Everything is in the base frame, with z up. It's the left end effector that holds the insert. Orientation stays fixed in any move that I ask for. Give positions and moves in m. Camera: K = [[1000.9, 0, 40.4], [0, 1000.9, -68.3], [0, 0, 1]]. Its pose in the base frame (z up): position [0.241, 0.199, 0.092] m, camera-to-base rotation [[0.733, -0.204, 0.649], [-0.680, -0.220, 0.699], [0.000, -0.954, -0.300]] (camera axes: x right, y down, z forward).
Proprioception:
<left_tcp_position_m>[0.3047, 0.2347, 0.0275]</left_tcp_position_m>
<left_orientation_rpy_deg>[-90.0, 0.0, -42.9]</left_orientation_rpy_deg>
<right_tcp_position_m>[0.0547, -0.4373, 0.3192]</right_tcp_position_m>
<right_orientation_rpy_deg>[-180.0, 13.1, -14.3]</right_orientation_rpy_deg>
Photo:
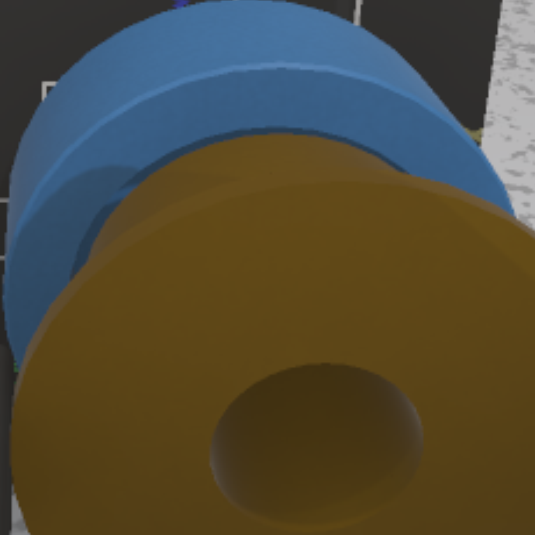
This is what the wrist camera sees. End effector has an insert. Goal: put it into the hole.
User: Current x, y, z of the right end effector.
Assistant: [0.0547, -0.4373, 0.3192]

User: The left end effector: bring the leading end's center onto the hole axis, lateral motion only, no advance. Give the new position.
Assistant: [0.3046, 0.2348, 0.0265]
